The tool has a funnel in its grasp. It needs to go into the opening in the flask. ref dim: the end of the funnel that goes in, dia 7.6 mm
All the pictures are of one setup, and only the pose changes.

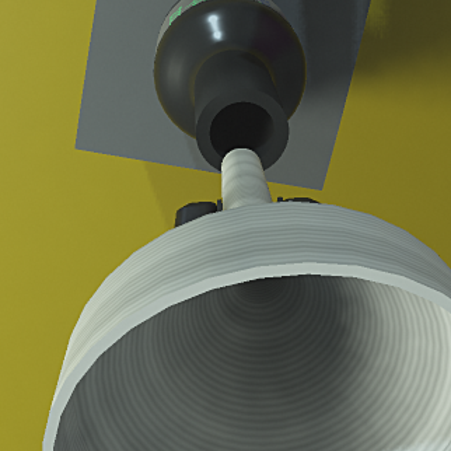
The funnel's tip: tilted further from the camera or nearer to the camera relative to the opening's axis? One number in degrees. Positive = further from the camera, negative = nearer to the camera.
3.4
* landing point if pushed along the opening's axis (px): [236, 136]
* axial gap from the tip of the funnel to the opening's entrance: 13 mm

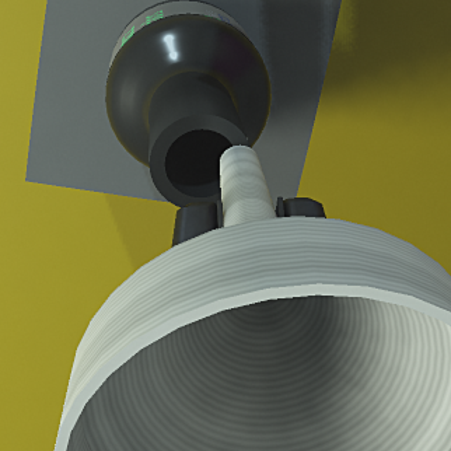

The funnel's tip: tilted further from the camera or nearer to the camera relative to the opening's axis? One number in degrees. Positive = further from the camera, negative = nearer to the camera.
0.8
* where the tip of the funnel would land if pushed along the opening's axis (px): [239, 163]
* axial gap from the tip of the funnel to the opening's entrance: 0 mm

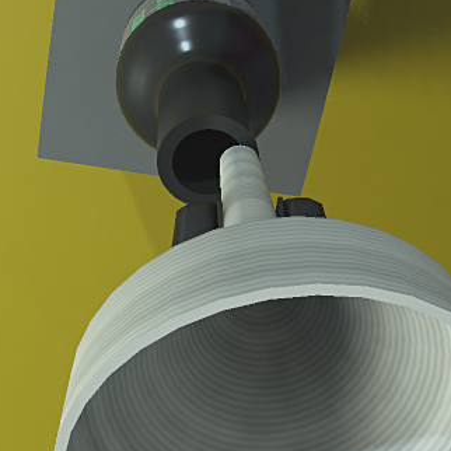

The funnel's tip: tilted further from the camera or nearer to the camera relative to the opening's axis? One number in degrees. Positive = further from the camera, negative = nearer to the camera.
4.7
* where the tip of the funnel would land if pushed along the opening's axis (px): [238, 160]
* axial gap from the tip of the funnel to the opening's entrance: 1 mm

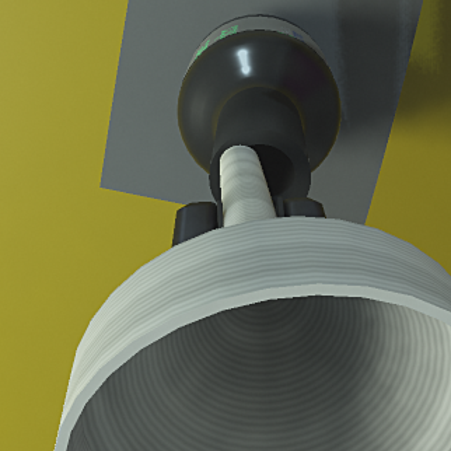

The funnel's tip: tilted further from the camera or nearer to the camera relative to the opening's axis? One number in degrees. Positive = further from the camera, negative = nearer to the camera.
-0.9
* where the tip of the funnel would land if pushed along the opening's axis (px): [239, 162]
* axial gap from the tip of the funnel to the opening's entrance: 1 mm

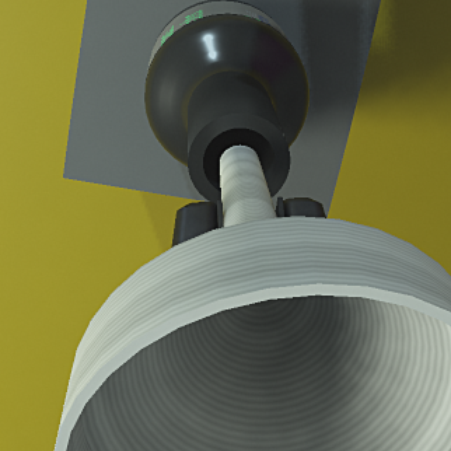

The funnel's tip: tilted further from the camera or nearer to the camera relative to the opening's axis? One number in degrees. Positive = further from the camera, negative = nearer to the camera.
0.0
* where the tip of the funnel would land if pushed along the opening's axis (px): [239, 162]
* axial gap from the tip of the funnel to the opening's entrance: 1 mm

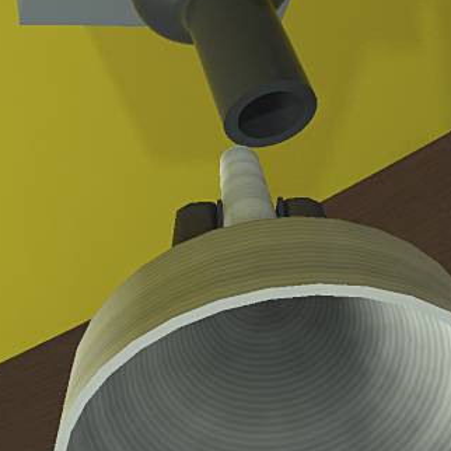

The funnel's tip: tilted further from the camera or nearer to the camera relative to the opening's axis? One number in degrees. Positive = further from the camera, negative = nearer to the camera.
33.8
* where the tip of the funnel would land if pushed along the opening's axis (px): [225, 124]
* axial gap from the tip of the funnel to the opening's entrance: 8 mm

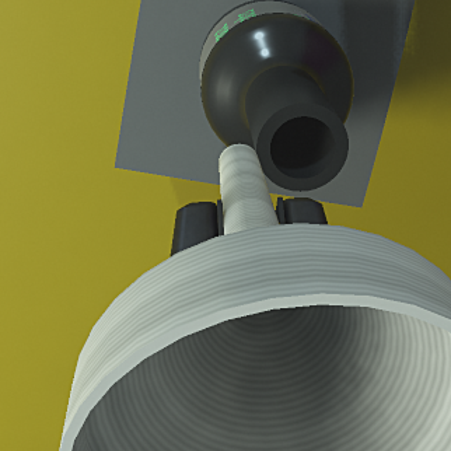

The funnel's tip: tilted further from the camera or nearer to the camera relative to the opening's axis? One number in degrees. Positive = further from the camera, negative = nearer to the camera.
-0.7
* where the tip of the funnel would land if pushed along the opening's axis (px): [234, 138]
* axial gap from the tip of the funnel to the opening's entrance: 11 mm

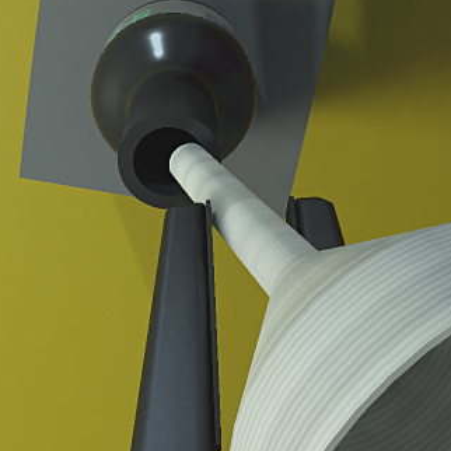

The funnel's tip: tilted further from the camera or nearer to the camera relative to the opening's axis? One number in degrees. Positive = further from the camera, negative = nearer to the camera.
-1.8
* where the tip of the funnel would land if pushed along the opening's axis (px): [188, 159]
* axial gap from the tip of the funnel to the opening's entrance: 1 mm
